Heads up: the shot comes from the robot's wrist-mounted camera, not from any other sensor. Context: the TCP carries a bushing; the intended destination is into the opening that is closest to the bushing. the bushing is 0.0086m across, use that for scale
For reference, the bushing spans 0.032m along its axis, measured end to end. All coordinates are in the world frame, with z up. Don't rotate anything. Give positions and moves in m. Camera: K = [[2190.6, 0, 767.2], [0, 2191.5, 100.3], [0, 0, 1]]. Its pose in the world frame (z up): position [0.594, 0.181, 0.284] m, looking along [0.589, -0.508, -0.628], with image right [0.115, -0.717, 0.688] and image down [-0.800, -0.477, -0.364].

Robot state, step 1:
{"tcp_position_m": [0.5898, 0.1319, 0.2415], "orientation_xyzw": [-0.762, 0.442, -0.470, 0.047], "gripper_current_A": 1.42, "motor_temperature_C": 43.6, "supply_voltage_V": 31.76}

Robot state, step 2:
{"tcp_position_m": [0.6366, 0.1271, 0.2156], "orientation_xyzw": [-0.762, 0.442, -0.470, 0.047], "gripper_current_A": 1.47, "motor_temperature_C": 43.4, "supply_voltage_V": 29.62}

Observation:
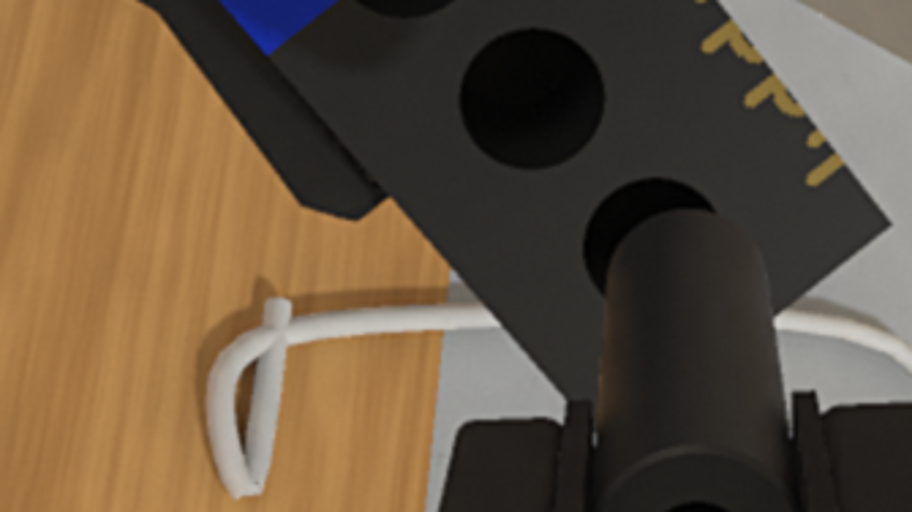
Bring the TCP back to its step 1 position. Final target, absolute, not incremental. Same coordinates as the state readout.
[0.5898, 0.1319, 0.2415]
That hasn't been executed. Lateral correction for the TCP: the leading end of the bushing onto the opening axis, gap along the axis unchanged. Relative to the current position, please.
[-0.0024, -0.0031, -0.0015]
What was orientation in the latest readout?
[-0.762, 0.442, -0.470, 0.047]
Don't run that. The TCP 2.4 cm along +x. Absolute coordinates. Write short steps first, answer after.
Now at [0.6366, 0.1271, 0.2156]
Move by [0.0240, 0.0000, 0.0000]
x: 0.6366 + 0.0240 = 0.6606
y: 0.1271 + 0.0000 = 0.1271
z: 0.2156 + 0.0000 = 0.2156
=> [0.6606, 0.1271, 0.2156]
